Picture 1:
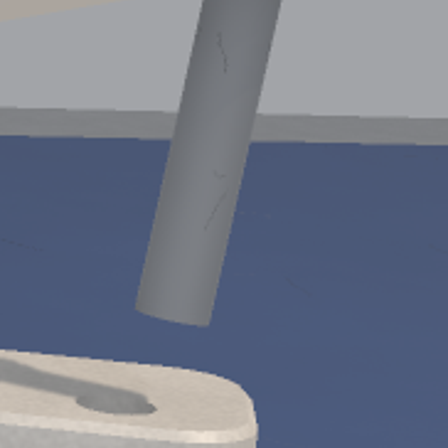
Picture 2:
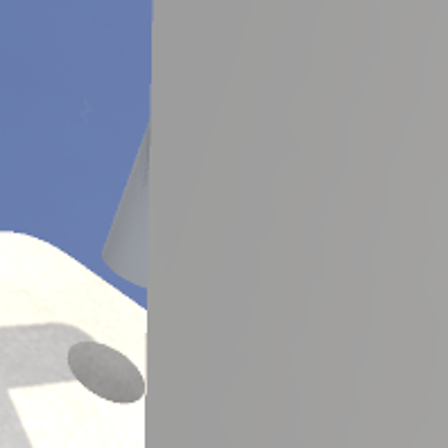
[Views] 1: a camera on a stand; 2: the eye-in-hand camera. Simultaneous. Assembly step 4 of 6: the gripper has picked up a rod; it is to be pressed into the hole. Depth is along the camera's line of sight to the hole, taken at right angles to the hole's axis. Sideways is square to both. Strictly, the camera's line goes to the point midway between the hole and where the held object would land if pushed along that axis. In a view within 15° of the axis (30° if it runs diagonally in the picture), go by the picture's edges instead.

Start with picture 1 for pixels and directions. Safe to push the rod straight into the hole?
No. Swing the rod's top 6° left and 4° towards the camera, pivoting on its bottom. Shift the rod 4.8 mm left and 2.6 mm towards the camera. Then slide it straight in.
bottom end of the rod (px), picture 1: (171, 316)
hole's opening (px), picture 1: (116, 404)
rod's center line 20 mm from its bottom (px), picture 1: (213, 128)
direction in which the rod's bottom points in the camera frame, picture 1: [-0.19, 0.97, 0.12]
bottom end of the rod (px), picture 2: (137, 267)
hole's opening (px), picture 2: (106, 371)
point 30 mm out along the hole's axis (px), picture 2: (209, 129)
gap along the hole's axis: 9.4 mm
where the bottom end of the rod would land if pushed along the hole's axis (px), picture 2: (107, 338)
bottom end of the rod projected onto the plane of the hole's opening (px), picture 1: (162, 404)
